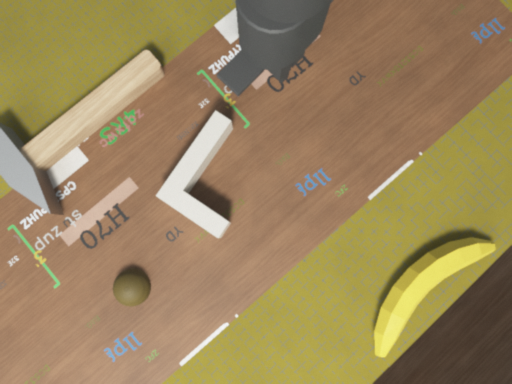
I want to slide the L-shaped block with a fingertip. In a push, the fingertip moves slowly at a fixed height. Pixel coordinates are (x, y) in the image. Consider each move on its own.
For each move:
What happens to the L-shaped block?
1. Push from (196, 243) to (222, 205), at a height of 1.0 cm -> It slides, and turns counterclockwise by about 20° (seen from above).
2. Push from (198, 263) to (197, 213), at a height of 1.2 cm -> It slides along with almost no turn.
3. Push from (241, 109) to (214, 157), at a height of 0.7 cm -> It slides along with almost no turn.
